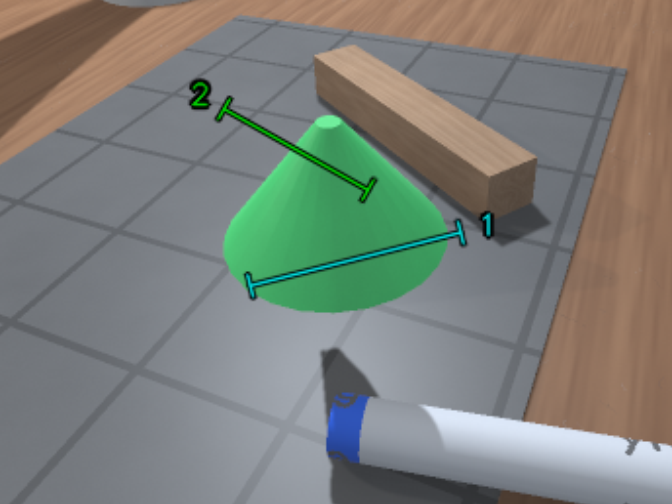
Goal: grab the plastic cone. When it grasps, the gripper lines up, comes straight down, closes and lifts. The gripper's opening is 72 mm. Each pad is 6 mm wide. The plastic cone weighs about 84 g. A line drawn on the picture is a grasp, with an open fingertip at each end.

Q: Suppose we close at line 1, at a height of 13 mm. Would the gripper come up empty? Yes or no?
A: Yes
